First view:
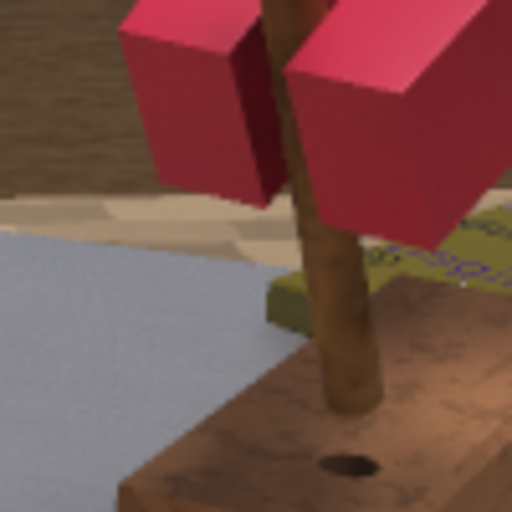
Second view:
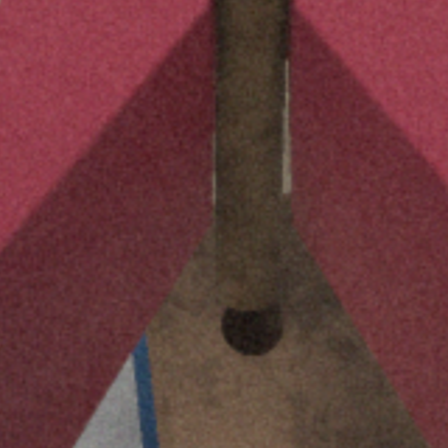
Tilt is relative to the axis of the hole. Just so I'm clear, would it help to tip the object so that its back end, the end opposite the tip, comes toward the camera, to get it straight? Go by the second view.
Yes
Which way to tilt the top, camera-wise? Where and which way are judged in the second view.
Toward the camera.
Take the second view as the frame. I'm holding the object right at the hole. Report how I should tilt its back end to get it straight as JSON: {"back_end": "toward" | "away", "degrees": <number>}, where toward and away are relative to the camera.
{"back_end": "toward", "degrees": 21.0}
